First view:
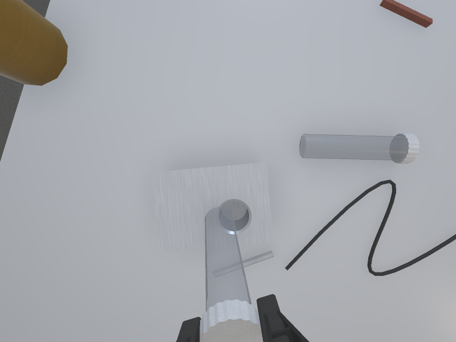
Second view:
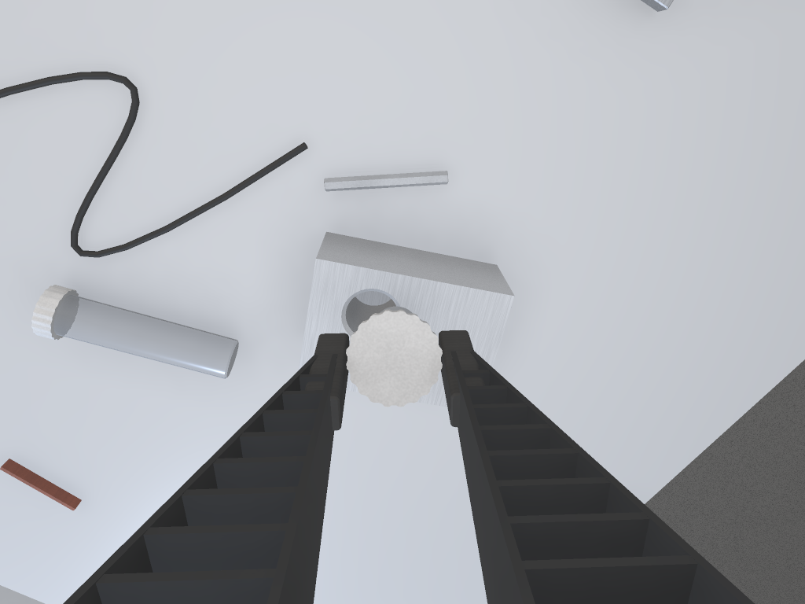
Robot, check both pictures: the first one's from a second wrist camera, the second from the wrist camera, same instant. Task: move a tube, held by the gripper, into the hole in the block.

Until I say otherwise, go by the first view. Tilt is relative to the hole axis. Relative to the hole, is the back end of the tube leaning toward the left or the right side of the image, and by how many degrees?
Toward the right side, 6.8 degrees
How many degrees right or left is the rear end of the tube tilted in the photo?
6.8° right.
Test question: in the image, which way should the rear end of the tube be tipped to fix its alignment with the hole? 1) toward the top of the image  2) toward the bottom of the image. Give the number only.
1
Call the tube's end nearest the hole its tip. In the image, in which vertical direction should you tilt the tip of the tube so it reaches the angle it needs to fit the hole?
Down
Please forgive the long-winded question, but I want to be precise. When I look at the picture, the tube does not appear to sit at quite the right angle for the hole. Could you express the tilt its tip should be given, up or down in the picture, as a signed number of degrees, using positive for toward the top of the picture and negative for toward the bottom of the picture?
-19.4°
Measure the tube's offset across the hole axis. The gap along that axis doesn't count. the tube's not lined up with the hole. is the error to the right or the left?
to the left
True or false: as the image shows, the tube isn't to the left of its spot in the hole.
False
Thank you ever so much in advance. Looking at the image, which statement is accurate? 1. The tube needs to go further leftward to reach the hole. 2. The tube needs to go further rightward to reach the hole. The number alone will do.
2
